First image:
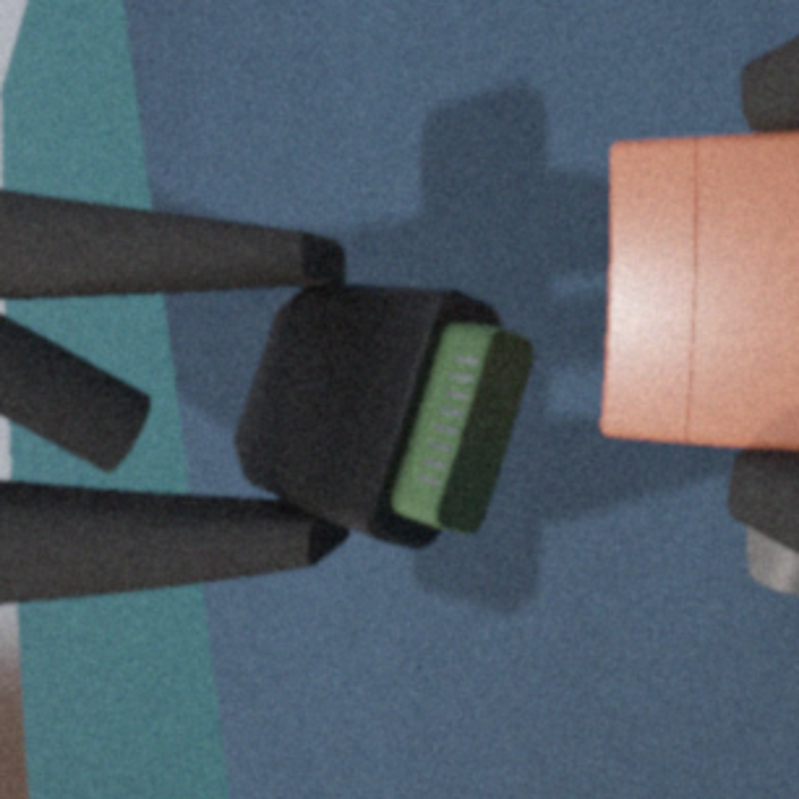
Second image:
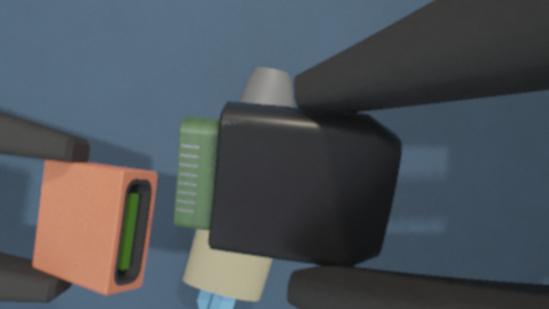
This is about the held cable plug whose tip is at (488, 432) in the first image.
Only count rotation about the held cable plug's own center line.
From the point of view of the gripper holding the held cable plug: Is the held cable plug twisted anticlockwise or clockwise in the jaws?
anticlockwise
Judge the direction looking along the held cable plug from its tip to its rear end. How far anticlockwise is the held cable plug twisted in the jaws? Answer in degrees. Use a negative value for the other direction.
-20
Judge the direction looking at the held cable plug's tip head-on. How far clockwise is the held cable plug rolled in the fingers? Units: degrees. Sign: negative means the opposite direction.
20
